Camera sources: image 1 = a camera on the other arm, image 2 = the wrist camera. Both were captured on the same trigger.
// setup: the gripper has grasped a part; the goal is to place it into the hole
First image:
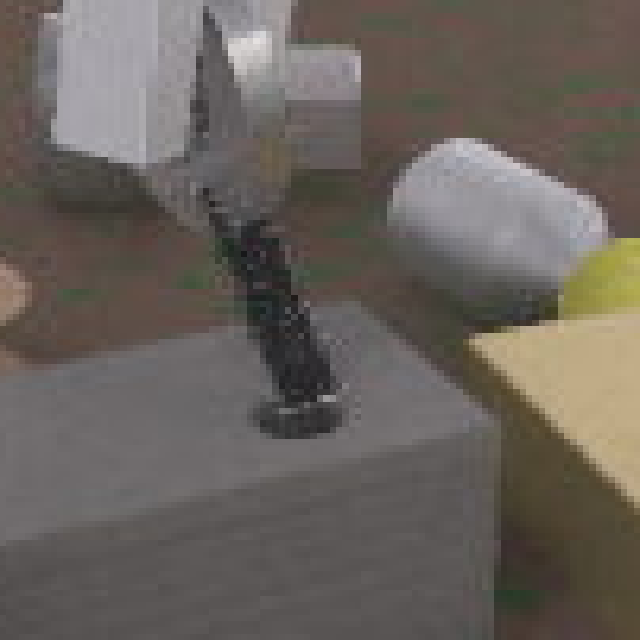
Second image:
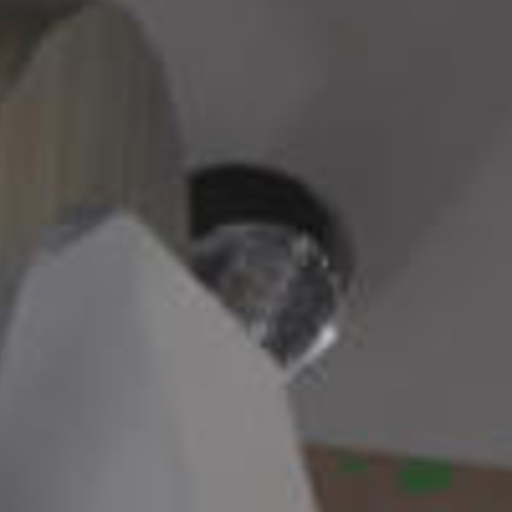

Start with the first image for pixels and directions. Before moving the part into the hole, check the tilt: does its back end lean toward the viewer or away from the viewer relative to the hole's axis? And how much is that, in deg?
21.8° away
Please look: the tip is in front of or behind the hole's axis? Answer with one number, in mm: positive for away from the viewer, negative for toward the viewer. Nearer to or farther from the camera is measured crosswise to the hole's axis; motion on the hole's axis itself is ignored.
-1
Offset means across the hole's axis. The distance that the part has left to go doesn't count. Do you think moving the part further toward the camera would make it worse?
Yes
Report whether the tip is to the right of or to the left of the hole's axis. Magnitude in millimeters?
2 mm right
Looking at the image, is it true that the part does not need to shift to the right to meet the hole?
Yes
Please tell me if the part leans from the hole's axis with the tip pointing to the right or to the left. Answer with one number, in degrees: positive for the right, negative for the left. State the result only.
+20.1
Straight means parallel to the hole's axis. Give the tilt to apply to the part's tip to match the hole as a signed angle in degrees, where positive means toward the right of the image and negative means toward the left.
-20.1°
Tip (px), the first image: [312, 403]
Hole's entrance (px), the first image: [296, 416]
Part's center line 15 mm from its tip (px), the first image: [260, 272]
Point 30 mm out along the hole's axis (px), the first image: [291, 153]
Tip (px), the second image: [261, 303]
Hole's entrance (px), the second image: [243, 250]
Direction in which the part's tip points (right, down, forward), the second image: [0.37, -0.15, 0.92]
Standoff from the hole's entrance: 2 mm
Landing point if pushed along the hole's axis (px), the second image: [267, 278]
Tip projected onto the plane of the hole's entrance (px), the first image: [312, 419]
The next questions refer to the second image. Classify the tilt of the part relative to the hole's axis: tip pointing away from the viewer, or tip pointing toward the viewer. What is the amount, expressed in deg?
26.5° away
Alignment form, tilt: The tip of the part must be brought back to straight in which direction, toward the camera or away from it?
The tip must be brought back 26.5° toward the camera.
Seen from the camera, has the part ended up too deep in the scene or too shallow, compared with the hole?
Too deep
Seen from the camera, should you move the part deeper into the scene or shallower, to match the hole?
Shallower
